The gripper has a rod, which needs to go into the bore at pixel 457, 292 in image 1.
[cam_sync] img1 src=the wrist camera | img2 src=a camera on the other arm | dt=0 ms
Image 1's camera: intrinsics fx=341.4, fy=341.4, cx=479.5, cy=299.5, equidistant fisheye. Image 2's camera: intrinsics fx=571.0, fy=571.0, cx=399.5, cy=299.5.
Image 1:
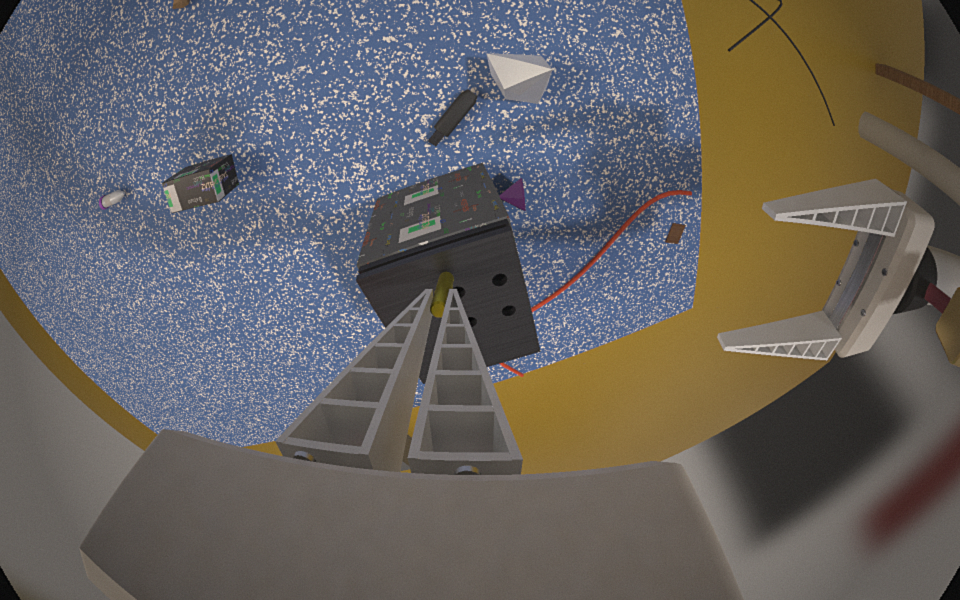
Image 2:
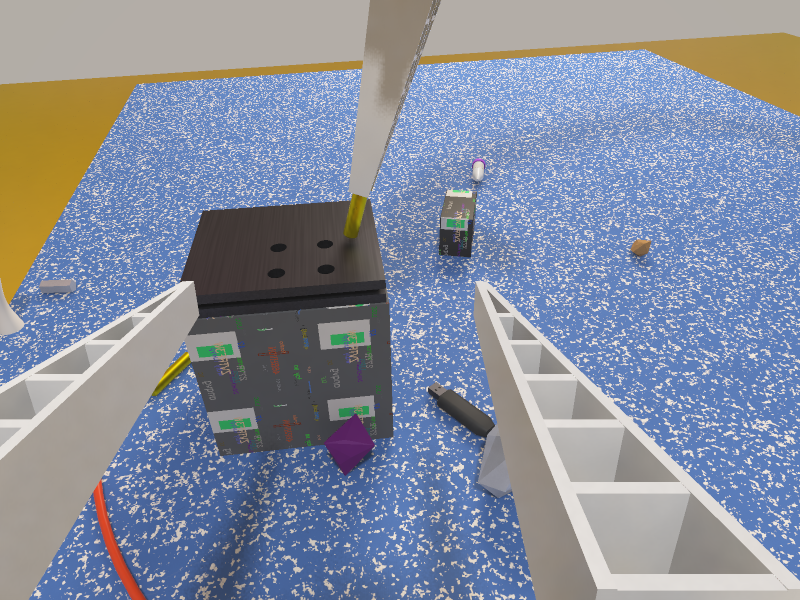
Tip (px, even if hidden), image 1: (446, 278)
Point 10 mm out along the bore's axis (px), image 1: (459, 303)
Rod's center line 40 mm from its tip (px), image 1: (439, 308)
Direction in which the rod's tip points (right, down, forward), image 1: [0.00, -0.42, 0.91]
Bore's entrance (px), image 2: (325, 244)
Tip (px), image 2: (350, 235)
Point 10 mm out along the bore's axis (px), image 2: (323, 229)
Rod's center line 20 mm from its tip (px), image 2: (357, 204)
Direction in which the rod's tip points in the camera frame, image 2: [-0.26, 0.83, 0.50]
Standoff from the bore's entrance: 3.0 mm
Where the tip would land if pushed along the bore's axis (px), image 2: (350, 240)
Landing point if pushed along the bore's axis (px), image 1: (446, 275)
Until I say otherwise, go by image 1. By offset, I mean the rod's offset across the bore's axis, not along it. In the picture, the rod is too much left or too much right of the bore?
Too much left
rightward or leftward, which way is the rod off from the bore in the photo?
leftward
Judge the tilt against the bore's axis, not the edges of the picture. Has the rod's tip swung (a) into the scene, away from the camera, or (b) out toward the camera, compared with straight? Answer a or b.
a
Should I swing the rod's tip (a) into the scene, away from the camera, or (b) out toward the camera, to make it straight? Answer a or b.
b
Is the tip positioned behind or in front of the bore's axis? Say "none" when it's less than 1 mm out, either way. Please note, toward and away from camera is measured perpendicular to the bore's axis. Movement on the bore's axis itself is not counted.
In front
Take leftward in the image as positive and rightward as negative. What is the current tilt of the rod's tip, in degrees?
-7°
